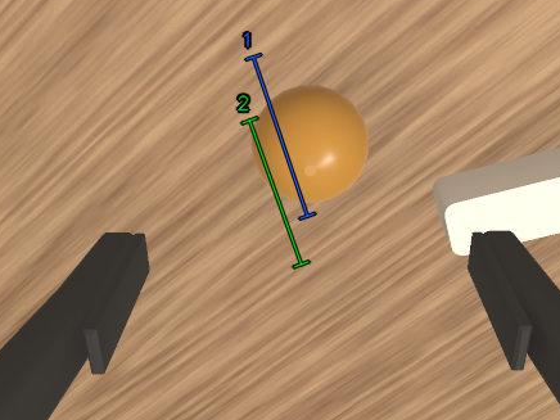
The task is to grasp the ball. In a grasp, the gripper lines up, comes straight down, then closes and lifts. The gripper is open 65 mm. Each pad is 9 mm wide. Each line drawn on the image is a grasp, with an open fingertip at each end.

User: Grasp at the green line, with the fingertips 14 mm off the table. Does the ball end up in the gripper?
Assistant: No.
